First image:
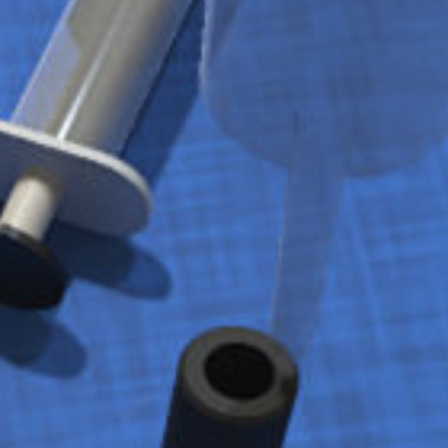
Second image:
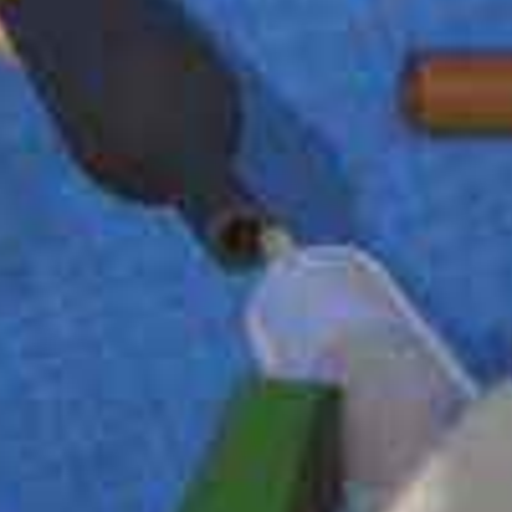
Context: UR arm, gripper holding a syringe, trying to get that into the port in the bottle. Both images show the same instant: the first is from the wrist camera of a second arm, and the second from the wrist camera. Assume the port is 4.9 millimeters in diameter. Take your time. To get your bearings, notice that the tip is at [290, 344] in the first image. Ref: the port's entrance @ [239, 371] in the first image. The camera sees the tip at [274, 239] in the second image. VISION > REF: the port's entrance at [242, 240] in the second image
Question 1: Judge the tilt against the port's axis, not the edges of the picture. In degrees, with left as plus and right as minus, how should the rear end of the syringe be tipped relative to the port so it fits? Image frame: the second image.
-4°
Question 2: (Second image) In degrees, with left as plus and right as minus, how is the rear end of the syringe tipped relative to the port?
+4°
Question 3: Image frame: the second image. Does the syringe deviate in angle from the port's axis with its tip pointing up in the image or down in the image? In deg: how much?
Down, 2 degrees
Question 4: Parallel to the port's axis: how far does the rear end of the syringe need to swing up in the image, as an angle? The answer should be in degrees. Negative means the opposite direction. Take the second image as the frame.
-2
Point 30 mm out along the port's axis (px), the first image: [319, 43]
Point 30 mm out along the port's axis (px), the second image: [325, 352]
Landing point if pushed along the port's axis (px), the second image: [267, 230]
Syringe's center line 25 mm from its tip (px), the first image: [335, 55]
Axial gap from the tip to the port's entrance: 3 mm
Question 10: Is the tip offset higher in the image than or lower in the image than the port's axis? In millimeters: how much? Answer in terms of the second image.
Higher, 1 mm
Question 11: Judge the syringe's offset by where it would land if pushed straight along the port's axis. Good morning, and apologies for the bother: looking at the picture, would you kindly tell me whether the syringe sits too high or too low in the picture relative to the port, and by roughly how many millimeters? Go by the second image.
Too high, by 1 mm
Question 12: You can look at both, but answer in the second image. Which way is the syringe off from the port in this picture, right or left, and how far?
Right, 3 mm
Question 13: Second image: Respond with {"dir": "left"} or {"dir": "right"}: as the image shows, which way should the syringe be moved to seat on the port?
{"dir": "left"}
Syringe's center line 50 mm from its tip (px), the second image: [400, 431]
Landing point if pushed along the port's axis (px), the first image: [283, 369]
